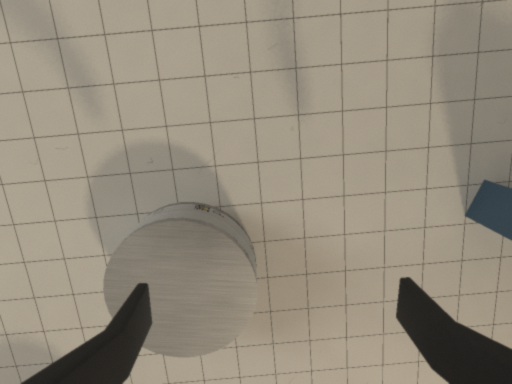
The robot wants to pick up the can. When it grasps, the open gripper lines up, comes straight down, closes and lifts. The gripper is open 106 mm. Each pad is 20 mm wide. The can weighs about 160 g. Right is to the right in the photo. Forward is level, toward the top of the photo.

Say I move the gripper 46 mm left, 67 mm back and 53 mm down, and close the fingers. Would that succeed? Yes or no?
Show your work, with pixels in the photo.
Open fingertips: (108, 351) and (278, 346)
Their height above the table: 22 mm
Way in: clear.
The fingers overlap it by 13 mm from their tips.
They only catch its edge, so the first finger pushes it aside.
Answer: No
